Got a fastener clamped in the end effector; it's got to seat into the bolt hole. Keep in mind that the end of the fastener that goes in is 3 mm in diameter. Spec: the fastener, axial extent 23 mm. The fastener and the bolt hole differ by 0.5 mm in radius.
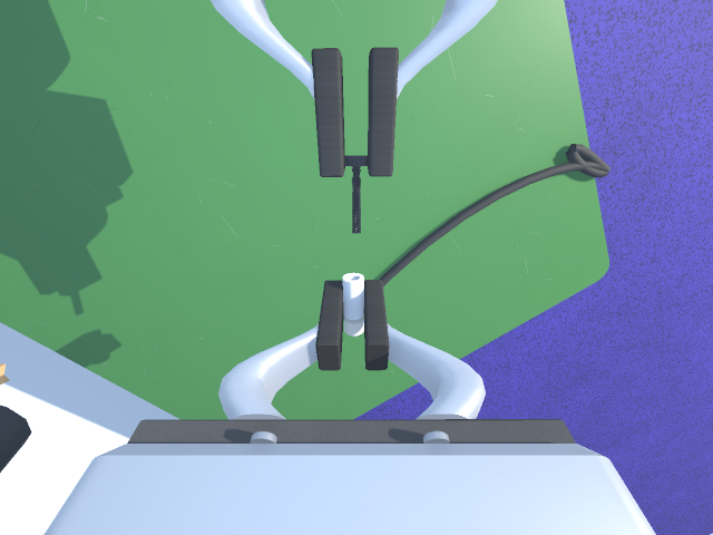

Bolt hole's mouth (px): (353, 277)
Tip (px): (356, 232)
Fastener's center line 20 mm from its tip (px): (356, 167)
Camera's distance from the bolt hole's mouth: 10.2 cm
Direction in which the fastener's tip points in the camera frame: [0.00, 0.93, 0.36]
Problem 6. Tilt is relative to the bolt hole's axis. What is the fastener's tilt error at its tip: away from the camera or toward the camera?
The tip is off by 4° toward the camera.
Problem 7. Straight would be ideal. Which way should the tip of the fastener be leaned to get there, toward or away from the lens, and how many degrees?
Away from the lens, 4°
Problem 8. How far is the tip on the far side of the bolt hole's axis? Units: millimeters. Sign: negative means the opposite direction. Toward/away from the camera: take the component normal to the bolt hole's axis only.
-1.0
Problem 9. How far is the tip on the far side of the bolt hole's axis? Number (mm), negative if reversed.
-1.0
